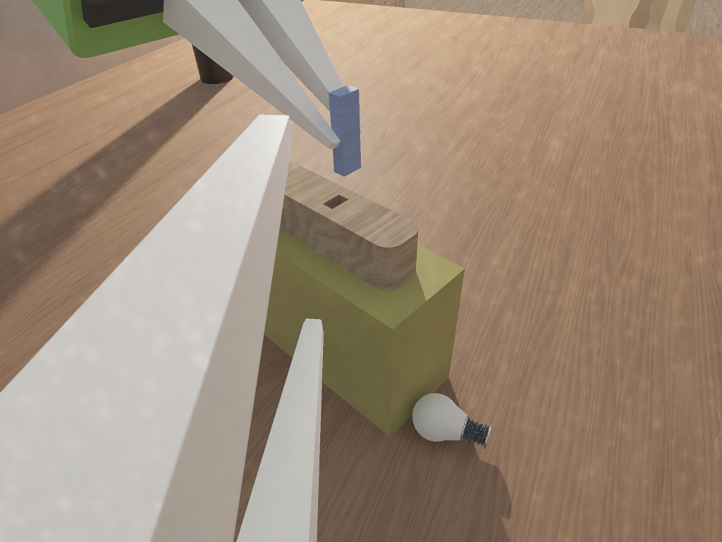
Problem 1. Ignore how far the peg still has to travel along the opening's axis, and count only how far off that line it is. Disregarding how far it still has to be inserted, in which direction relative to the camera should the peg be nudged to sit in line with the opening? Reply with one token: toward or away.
away

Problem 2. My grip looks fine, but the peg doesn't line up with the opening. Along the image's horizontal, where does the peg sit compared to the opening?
To the right of it.
